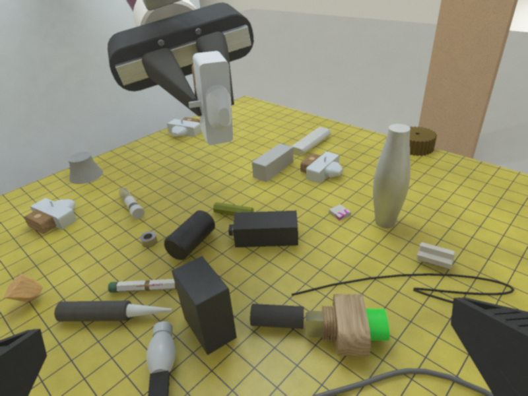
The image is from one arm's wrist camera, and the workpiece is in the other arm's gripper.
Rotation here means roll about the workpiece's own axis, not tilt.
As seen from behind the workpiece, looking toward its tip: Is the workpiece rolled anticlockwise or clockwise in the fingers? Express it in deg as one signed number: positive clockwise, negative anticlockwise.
-11
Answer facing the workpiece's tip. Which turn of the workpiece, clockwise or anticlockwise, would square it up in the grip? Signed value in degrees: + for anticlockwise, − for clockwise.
+11
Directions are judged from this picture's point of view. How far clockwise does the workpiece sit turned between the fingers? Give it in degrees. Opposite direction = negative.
+11
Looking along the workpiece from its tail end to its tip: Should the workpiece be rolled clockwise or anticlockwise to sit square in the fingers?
Clockwise
